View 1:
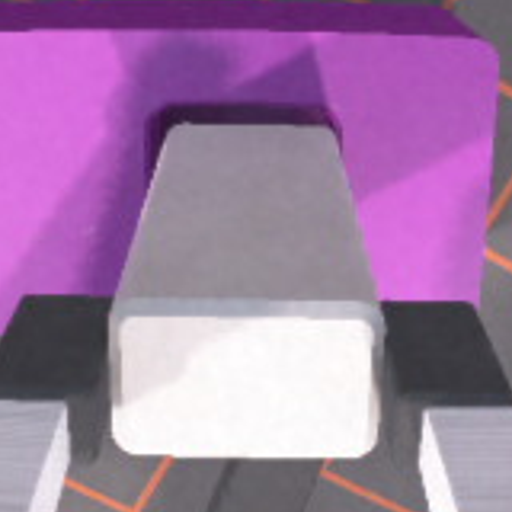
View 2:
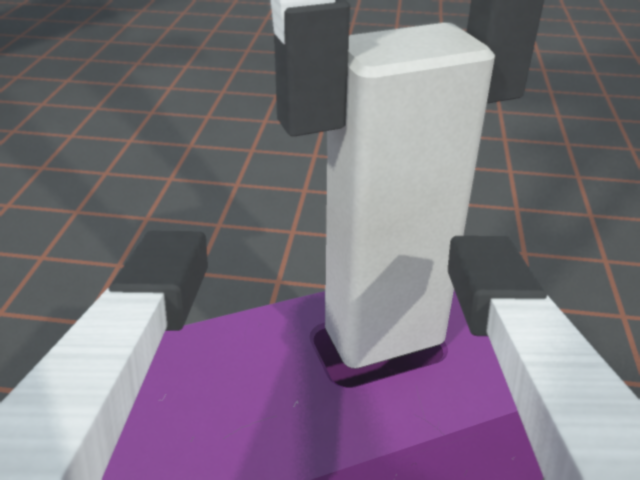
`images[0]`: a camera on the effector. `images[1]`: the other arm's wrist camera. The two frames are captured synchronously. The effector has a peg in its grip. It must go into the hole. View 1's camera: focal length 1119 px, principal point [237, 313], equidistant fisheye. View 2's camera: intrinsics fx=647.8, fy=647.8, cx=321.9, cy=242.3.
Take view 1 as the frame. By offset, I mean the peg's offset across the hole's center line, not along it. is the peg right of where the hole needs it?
yes
